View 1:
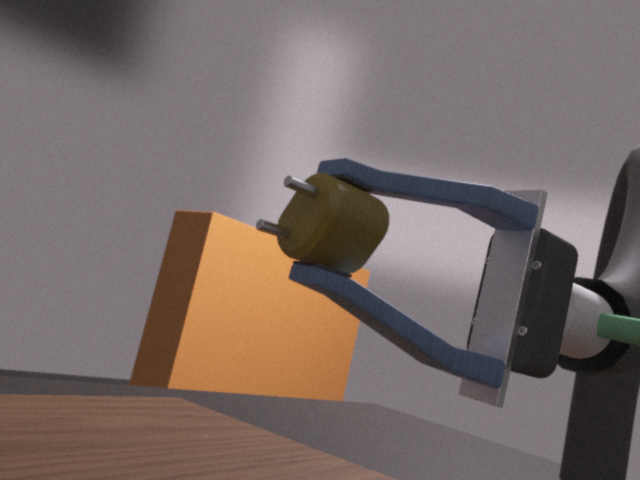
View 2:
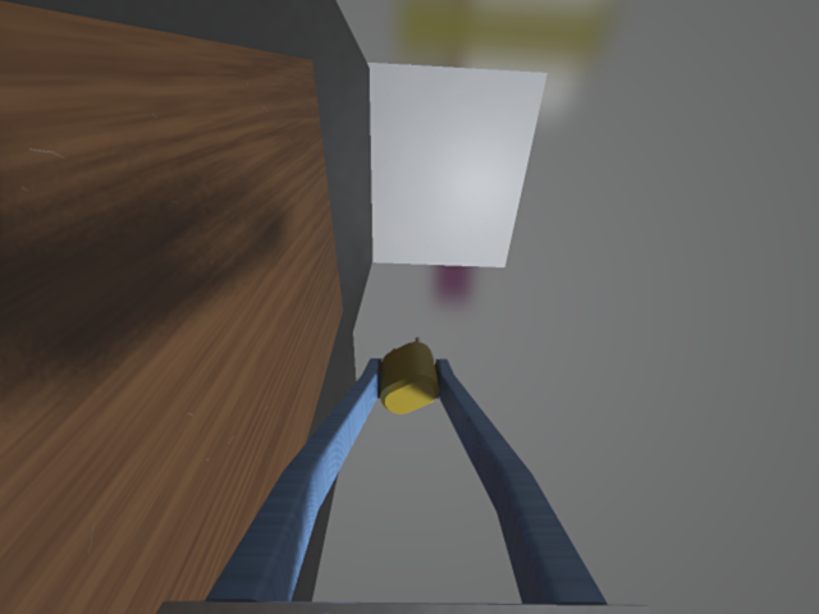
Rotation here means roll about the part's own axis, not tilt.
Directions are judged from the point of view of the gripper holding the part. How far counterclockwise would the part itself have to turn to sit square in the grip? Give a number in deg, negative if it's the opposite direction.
-30
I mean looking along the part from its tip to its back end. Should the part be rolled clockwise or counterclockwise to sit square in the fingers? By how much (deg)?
Counterclockwise, 30 degrees
